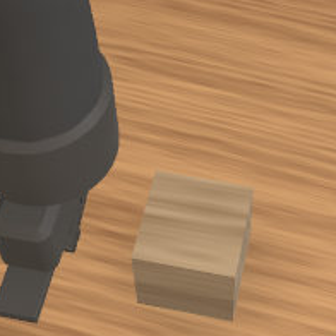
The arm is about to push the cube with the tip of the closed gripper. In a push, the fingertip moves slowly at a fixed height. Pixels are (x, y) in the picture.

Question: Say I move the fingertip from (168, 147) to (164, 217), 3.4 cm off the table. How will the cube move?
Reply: It slides, and turns counterclockwise by about 25° (seen from above).
